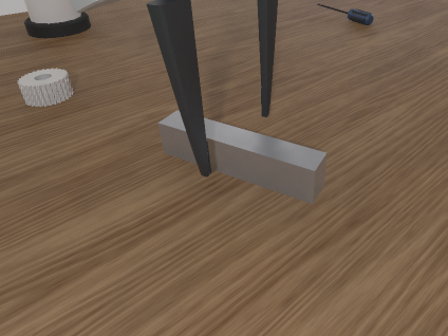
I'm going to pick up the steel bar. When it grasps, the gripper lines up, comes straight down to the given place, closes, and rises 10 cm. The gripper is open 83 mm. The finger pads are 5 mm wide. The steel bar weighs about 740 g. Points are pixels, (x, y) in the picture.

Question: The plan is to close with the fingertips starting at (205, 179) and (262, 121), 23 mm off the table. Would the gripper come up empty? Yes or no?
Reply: No
